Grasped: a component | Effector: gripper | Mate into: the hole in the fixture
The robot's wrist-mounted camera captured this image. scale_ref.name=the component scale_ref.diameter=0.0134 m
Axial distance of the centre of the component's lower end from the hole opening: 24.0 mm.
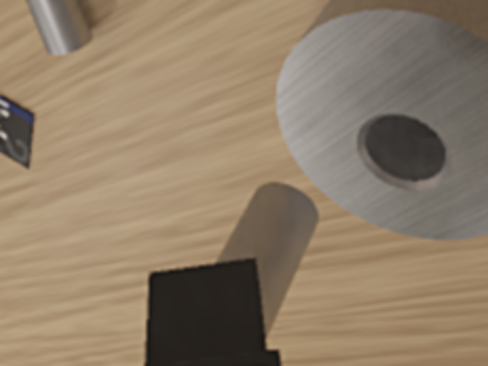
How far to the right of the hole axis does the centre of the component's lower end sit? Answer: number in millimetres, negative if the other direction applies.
-15.3
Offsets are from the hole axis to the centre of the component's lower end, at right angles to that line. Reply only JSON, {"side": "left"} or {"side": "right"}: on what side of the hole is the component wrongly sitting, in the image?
{"side": "left"}
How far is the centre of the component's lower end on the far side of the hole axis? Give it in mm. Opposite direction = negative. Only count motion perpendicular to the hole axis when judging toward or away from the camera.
4.7
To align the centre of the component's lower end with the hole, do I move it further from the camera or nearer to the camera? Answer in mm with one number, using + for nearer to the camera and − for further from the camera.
4.7
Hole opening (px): (402, 153)
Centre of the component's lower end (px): (285, 209)
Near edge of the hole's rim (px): (418, 125)
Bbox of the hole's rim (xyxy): [362, 118, 444, 185]
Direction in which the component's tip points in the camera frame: [0.35, -0.54, 0.76]
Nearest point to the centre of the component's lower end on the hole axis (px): (366, 234)
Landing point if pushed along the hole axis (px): (329, 133)
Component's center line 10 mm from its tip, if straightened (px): (263, 246)
